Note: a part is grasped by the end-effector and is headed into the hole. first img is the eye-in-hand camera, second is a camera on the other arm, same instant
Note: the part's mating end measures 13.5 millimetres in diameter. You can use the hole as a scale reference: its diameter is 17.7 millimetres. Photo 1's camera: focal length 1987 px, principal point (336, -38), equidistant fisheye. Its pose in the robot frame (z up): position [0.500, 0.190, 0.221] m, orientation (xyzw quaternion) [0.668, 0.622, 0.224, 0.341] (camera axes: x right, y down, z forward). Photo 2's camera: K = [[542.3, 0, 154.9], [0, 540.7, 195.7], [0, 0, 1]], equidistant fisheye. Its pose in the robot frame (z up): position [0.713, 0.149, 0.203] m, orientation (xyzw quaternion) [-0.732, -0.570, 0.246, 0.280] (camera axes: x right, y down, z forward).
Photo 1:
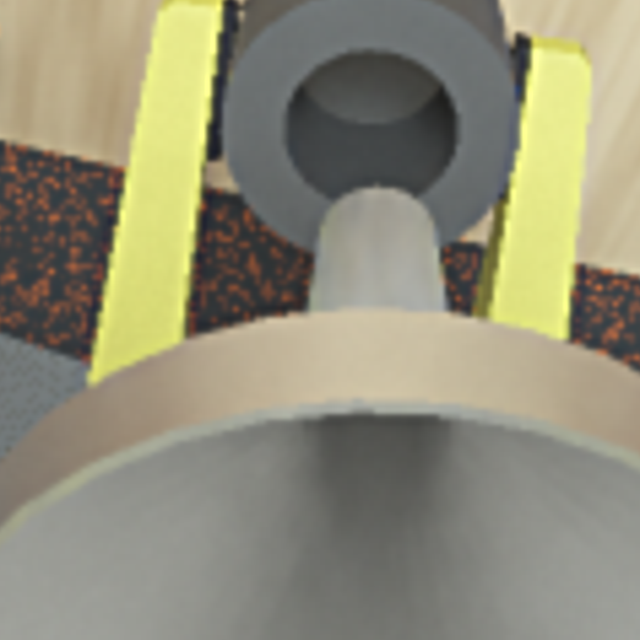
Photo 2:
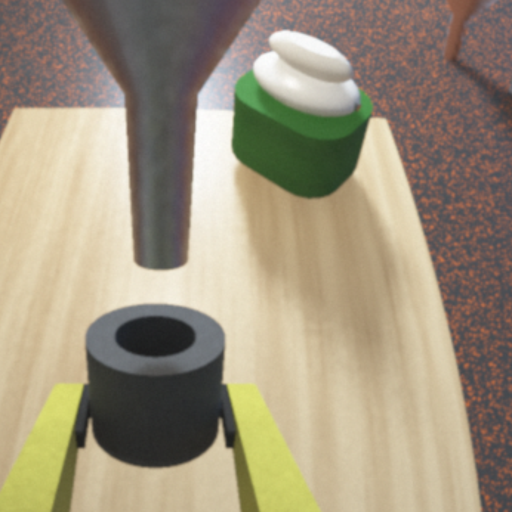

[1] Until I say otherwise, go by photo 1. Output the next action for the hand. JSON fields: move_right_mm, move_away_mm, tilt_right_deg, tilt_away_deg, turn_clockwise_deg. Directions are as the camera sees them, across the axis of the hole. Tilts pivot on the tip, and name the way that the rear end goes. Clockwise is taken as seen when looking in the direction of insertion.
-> {"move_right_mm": -0.7, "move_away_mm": -2.9, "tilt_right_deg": 0, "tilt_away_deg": 0, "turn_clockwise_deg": 0}
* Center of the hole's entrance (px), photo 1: (371, 130)
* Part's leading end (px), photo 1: (377, 239)
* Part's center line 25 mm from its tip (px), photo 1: (377, 373)
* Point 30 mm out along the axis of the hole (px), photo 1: (369, 264)
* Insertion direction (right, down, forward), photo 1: [0.02, -0.31, 0.95]
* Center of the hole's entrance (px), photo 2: (155, 335)
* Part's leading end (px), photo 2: (160, 259)
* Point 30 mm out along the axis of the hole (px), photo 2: (155, 202)
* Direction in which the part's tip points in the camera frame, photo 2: [0.00, 0.96, 0.28]
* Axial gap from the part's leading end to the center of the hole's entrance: 19.1 mm
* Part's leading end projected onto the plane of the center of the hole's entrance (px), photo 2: (160, 341)
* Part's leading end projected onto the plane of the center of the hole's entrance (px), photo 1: (377, 156)
